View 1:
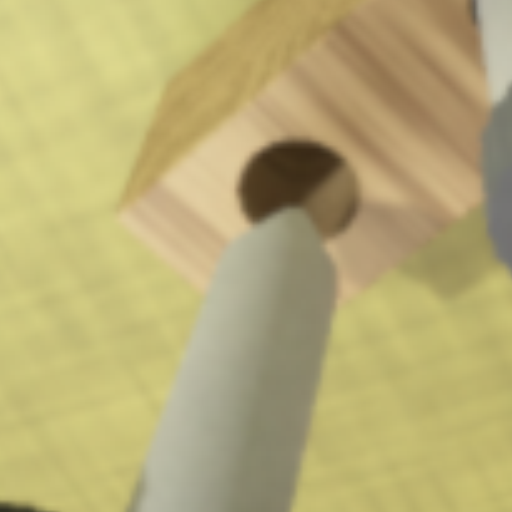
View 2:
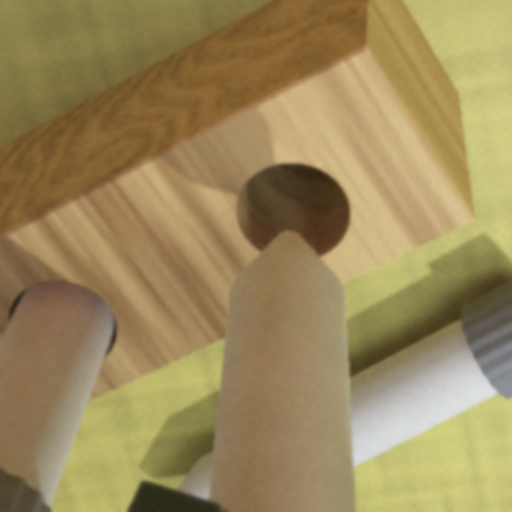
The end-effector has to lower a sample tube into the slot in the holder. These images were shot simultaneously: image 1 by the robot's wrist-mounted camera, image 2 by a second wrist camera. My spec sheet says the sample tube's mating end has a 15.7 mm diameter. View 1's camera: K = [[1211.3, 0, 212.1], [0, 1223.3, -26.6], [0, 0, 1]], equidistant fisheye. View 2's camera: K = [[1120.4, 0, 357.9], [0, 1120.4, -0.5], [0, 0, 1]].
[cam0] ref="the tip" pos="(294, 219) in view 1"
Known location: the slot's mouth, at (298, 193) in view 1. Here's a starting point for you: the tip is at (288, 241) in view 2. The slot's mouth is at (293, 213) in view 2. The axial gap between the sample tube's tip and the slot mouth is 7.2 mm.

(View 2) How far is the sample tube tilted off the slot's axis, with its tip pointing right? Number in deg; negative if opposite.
-4
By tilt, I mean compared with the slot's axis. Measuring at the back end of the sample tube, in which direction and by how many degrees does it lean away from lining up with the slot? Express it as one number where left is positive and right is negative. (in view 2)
-4°
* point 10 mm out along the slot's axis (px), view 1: (292, 233)
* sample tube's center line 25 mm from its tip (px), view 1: (262, 332)
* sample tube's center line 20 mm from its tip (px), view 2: (286, 330)
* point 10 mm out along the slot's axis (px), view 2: (287, 250)
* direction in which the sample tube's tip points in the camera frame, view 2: [-0.04, -0.37, 0.93]
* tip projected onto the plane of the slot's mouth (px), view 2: (292, 215)
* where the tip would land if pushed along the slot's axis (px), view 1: (298, 191)
